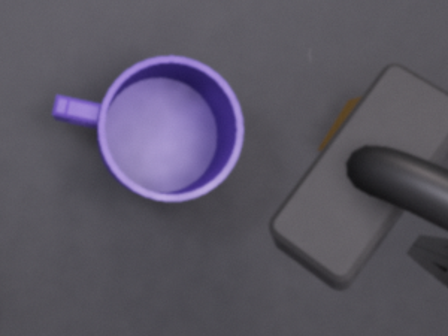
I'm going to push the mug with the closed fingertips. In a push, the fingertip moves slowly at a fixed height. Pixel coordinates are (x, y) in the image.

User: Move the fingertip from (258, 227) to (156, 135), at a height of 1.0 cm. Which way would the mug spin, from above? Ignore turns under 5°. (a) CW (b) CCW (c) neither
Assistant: c
